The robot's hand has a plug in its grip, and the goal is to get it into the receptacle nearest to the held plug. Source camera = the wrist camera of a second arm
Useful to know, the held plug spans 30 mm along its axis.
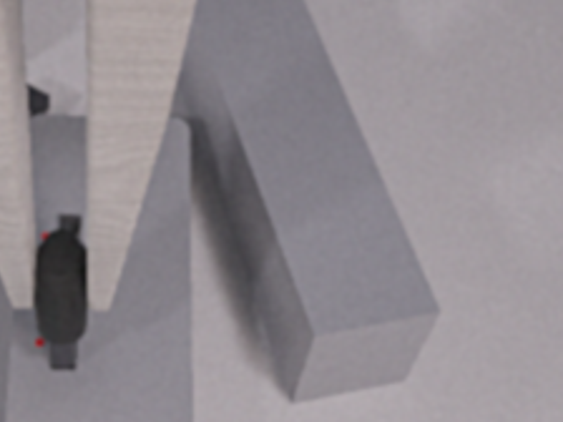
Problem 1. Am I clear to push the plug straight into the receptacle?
Yes. It's lined up and straight, so push it straight in.
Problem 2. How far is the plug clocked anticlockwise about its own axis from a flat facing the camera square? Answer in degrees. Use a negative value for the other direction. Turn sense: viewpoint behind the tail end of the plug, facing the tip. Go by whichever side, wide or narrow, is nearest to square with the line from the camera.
-4
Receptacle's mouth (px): (64,343)
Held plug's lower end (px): (63,343)
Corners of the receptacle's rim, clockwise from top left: (53,319), (76,319), (74,368), (51,368)
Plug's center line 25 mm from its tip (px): (61,268)
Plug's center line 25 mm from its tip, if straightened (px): (61,269)
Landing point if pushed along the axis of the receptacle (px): (63,343)
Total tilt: 0°
